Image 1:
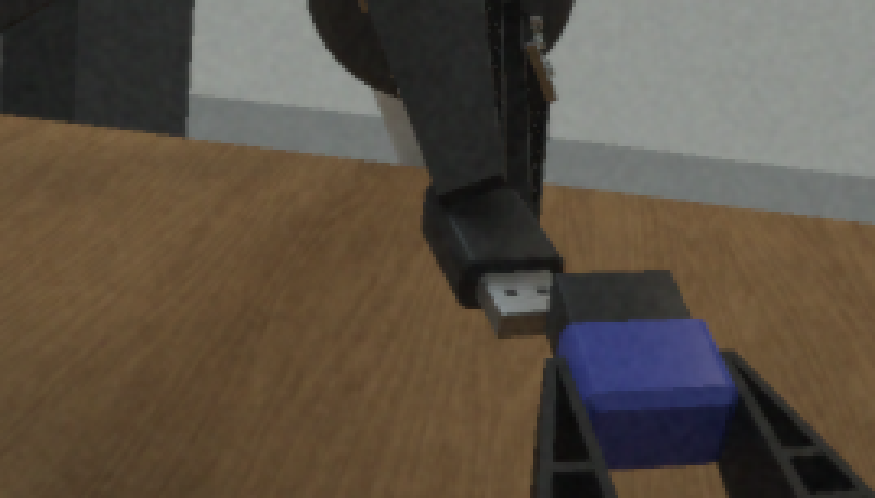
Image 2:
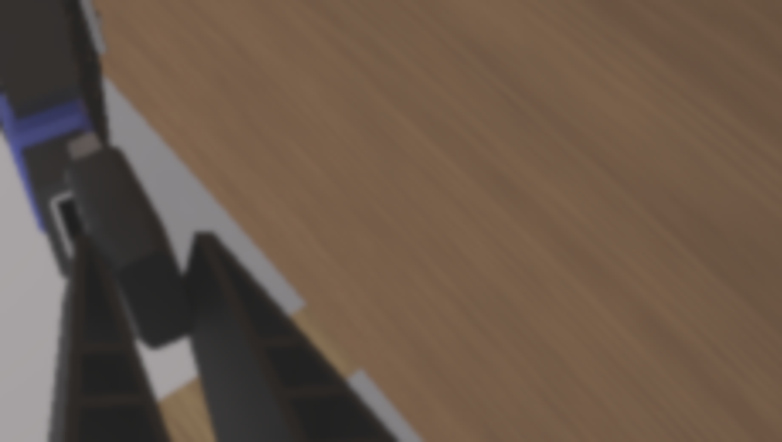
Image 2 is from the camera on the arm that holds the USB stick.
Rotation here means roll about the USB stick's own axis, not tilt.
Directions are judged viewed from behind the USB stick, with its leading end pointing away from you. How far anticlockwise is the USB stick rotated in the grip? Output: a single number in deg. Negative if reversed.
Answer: 27
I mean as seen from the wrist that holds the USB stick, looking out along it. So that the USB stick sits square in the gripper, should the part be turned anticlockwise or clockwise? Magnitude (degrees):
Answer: Clockwise, 27 degrees
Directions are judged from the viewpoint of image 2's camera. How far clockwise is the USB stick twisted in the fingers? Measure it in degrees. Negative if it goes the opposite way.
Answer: -27
